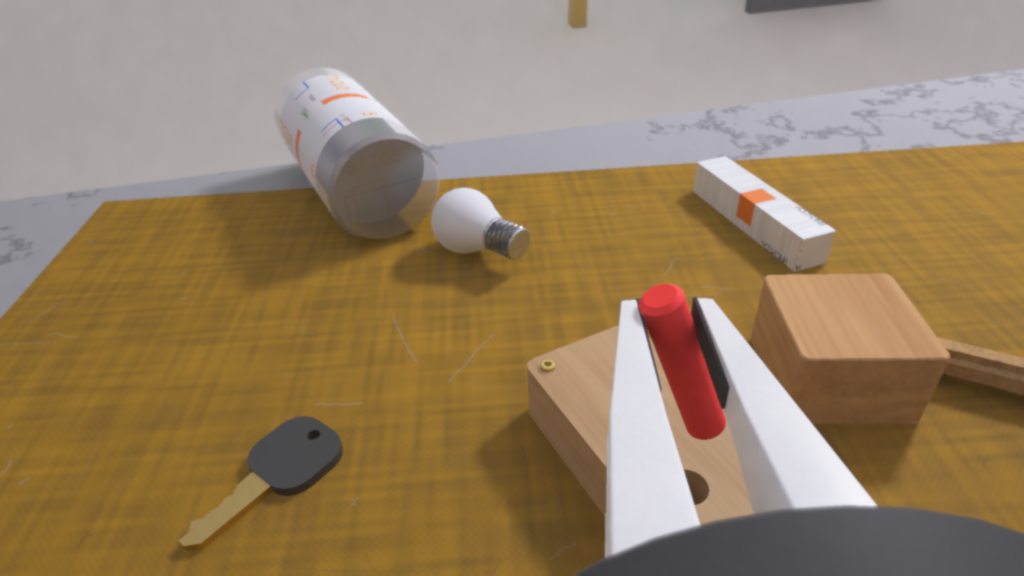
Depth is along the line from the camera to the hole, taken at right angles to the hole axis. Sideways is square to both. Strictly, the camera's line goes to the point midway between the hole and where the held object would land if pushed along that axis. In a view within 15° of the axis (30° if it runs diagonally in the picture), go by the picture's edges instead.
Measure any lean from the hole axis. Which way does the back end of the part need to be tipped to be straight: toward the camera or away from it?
The back end needs to be tipped away from the camera.

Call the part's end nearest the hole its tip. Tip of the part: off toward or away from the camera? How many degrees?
Away, 8°

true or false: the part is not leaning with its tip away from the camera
false

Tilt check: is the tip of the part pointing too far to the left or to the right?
right

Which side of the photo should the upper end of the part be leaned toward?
The right.

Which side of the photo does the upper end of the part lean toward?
The left.

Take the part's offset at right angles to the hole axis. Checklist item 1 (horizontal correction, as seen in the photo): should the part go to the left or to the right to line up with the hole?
Left

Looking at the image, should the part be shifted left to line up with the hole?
Yes

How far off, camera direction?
2 mm too close to the camera.
